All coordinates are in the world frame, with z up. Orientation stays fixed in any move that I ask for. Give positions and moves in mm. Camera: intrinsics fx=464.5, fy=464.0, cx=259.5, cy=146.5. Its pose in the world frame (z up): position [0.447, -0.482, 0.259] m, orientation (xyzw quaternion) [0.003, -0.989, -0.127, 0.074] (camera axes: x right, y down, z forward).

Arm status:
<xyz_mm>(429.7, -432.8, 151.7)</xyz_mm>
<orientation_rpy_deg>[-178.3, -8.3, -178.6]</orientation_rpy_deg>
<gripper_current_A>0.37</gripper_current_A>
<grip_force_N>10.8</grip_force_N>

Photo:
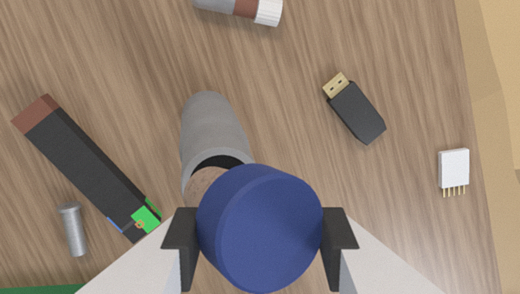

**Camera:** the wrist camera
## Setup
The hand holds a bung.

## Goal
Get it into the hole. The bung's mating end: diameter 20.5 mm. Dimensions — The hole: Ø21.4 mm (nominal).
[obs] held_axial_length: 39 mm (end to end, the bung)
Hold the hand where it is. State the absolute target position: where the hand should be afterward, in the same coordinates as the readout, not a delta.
(429.7, -432.8, 151.7)
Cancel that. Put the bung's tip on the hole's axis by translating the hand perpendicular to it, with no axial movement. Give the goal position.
(425.5, -430.8, 151.7)
